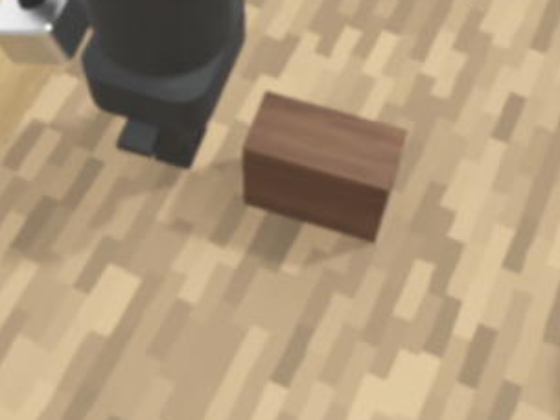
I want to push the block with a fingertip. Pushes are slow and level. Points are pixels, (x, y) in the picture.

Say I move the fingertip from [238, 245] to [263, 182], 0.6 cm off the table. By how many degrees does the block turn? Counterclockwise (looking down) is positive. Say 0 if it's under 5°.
-45
